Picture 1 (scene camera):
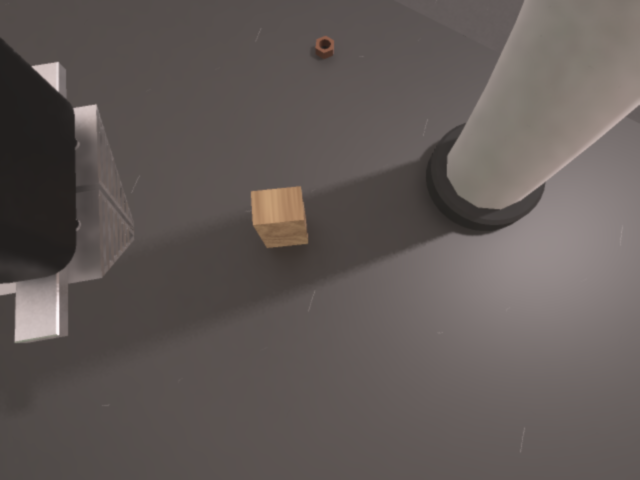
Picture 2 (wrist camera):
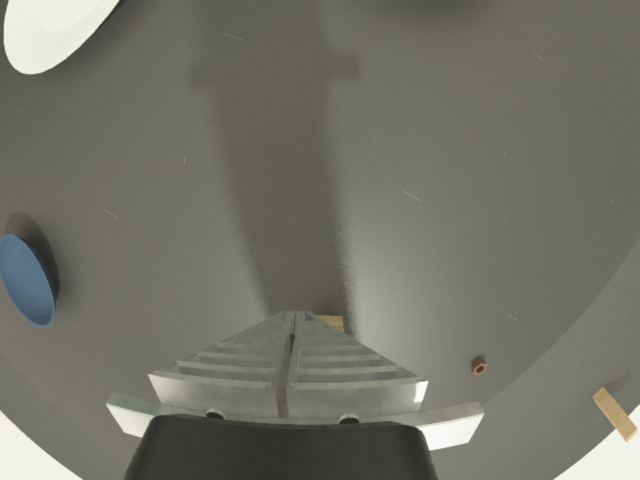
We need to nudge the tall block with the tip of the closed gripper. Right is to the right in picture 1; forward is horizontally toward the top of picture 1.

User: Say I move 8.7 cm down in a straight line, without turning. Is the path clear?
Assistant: Yes
